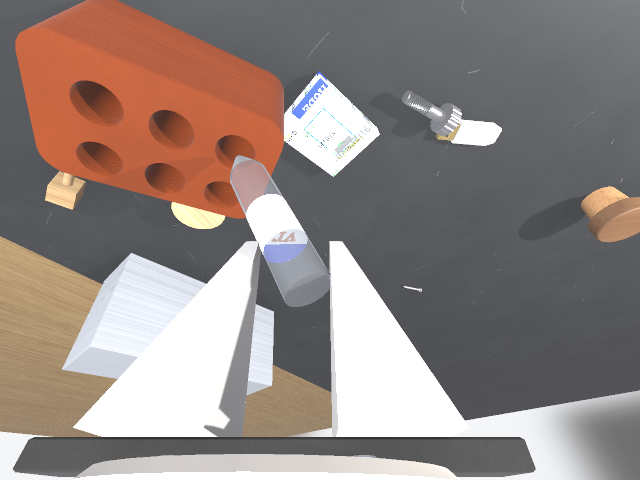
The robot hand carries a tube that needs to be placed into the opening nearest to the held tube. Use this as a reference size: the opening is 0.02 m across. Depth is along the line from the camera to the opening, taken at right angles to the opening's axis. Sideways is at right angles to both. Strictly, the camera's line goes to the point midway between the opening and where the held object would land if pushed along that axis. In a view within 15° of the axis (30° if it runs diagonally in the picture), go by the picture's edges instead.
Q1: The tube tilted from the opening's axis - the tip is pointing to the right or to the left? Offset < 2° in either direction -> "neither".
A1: Left
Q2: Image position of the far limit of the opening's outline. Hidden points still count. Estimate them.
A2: (232, 169)
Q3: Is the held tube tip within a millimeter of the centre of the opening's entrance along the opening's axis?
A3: No
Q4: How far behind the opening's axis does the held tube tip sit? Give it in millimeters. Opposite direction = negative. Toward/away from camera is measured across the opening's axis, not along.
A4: -2.6
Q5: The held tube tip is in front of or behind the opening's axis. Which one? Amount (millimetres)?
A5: 2.6 mm in front
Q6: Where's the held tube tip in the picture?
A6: (239, 159)
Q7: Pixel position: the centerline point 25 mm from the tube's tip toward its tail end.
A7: (255, 188)
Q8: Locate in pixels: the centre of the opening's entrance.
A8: (235, 153)
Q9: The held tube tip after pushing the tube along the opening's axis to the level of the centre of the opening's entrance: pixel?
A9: (241, 150)
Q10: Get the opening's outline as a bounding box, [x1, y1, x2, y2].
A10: [214, 134, 255, 169]
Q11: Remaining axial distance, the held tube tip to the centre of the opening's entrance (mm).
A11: 8.1 mm
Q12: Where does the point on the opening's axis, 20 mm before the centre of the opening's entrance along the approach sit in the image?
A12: (230, 177)
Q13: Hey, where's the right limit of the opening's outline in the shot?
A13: (255, 158)
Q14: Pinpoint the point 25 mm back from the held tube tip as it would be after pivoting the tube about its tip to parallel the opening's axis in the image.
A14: (233, 192)
